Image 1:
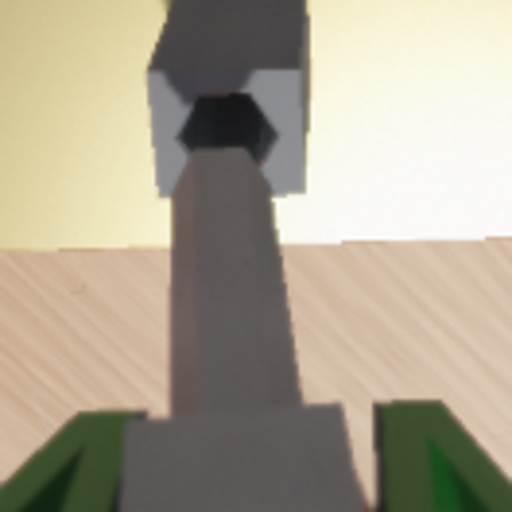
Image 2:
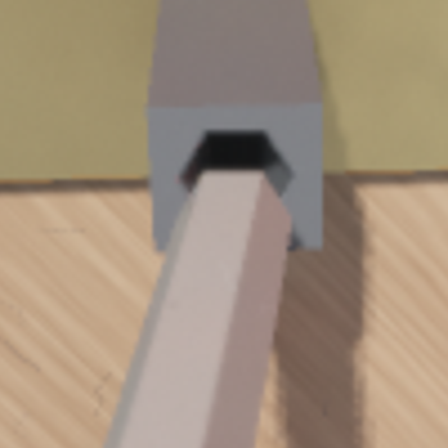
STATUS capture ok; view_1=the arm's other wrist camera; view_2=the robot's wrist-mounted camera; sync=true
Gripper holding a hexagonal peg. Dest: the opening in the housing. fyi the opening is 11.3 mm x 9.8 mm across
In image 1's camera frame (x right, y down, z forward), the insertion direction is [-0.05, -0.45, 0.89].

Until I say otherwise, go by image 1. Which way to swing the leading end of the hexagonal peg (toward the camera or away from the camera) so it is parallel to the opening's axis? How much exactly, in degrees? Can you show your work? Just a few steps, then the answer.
If it were straight, the hexagonal peg would be seen about 24° from end-on
It's seen about 23° from end-on
Its back end leans 24 - 23 = 1° toward the camera, so its leading end points away from the camera
Final answer: Toward, 1°
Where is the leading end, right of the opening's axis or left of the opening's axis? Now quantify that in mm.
Right, 0.5 mm
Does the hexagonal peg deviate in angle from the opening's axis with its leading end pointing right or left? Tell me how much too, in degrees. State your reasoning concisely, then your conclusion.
Leading end at [221, 189]
50 mm back along its center line: [238, 447]
If it were straight, that would be at [171, 451]
The difference has a component of 64.7 px right
At about 13.23 px/mm, that's 64.7 / 13.23 = 4.9 mm
Its back end leans asin(4.9 / 50) = 6° that way, so its leading end points left
Final answer: Left, 6°
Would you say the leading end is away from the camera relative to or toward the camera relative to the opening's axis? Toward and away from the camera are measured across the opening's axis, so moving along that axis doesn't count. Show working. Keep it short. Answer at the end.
Image 1: leading end at [221, 189], opening at [227, 135]
Image 2: leading end at [234, 218], opening at [236, 180]
Let g be the gap along the axis, d the offset away from image 1's camera, and s the offset to the right in image 1
s ≈ 0.5 mm
In image 1 it looks 5.7 mm out along the axis: 0.37 g + 0.93 d = 5.7
In image 2 it looks 3.6 mm out along the axis: 0.37 g - 0.9 d - 0.21 s = 3.6
Solving: g = 12.7 mm, d = 1.1 mm
Final answer: Away
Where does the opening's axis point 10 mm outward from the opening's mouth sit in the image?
[220, 169]
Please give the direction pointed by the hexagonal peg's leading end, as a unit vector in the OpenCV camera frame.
[-0.15, -0.44, 0.89]
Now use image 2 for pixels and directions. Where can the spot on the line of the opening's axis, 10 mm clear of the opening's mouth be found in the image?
[237, 219]
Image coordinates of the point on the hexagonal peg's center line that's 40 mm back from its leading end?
[180, 440]
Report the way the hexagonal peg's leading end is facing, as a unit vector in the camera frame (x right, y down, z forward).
[0.05, -0.45, 0.89]
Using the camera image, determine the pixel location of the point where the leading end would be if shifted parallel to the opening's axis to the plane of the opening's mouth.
[234, 168]
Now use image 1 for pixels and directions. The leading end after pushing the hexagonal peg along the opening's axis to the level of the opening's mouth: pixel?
[229, 145]
